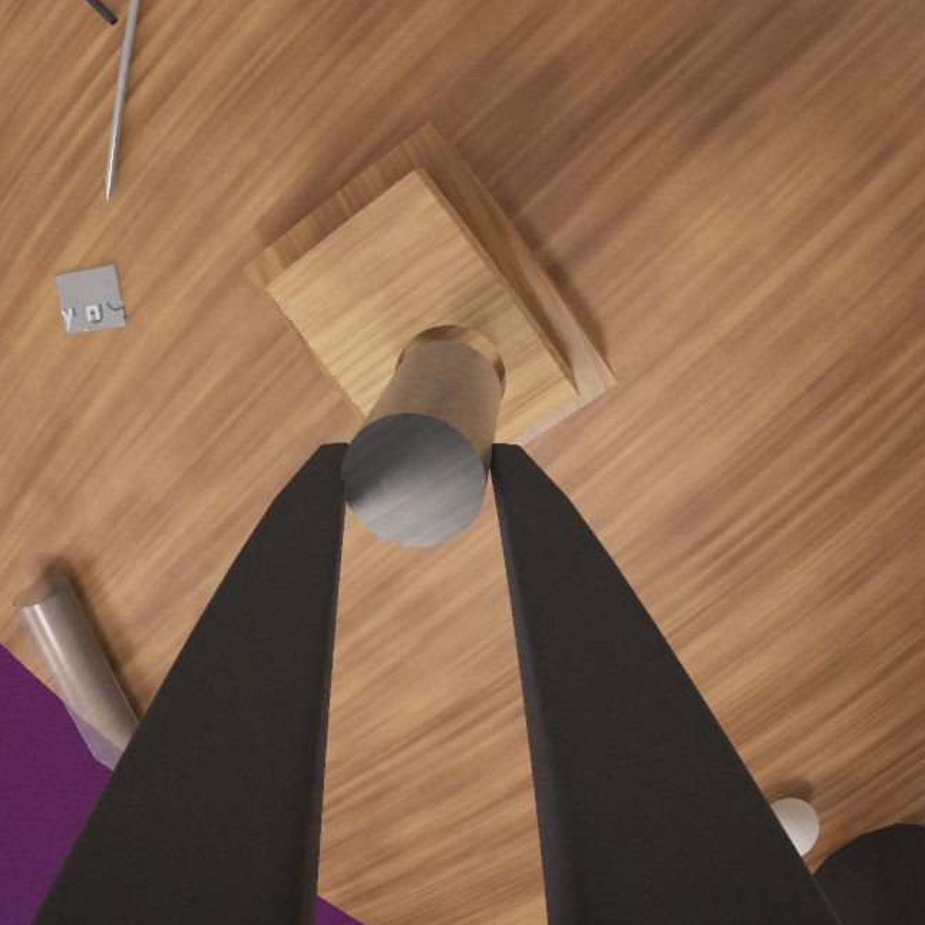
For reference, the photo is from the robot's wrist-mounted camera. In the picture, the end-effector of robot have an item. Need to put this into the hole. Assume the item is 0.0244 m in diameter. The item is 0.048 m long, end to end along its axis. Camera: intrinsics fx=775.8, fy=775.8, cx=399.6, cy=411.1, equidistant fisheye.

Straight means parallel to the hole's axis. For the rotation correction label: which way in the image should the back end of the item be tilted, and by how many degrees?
Right, 2°
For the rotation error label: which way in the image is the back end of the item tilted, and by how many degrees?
Left, 2°
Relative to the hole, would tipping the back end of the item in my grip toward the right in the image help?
Yes
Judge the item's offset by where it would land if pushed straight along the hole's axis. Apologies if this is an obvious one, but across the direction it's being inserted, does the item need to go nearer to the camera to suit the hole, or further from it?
further
